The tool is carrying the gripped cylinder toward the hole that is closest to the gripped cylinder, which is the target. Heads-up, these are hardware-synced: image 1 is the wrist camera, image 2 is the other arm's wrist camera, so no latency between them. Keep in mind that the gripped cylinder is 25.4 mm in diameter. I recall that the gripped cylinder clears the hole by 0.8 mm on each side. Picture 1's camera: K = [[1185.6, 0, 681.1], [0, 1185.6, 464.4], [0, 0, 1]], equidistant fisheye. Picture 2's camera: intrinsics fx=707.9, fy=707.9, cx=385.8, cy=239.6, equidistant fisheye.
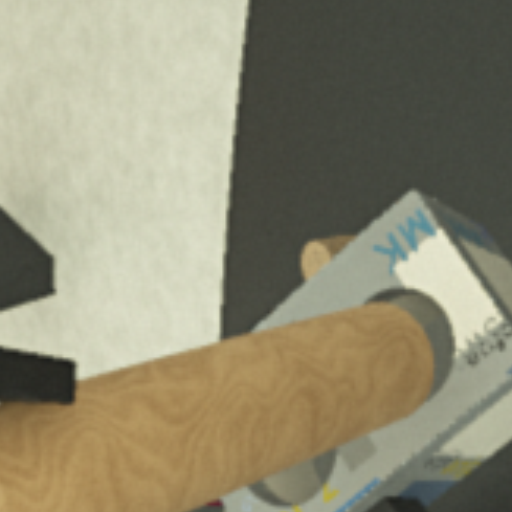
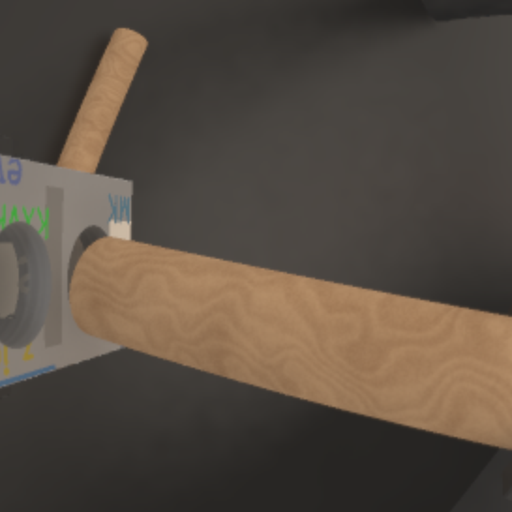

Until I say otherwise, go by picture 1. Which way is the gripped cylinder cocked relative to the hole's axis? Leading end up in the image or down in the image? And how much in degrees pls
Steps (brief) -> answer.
Leading end at (381, 362)
50 mm back along its center line: (232, 413)
If it were straight, that would be at (255, 336)
The difference has a component of 80.8 px down in the image
At about 5.82 px/mm, that's 80.8 / 5.82 = 13.9 mm
Its rear end leans asin(13.9 / 50) = 16° that way, so its leading end points up in the image
=> Up, 16 degrees
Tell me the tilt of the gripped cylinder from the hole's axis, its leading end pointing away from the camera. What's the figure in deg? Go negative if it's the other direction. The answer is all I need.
-3
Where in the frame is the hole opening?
(397, 349)
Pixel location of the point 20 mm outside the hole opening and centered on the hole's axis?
(354, 339)
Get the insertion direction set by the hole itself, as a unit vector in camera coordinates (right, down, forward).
[0.20, 0.01, 0.98]
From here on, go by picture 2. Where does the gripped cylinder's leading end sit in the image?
(104, 286)
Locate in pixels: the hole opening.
(93, 278)
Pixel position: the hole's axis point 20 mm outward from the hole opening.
(163, 281)
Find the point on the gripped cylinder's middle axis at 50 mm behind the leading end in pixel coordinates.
(278, 331)
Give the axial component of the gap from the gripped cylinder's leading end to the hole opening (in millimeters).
4.9 mm
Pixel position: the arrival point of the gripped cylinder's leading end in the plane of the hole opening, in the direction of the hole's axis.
(87, 286)
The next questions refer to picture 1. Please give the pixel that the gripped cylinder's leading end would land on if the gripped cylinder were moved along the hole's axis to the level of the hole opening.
(391, 364)
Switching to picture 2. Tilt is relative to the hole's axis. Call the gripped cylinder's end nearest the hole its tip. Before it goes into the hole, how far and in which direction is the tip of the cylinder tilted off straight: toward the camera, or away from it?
14° away from the camera
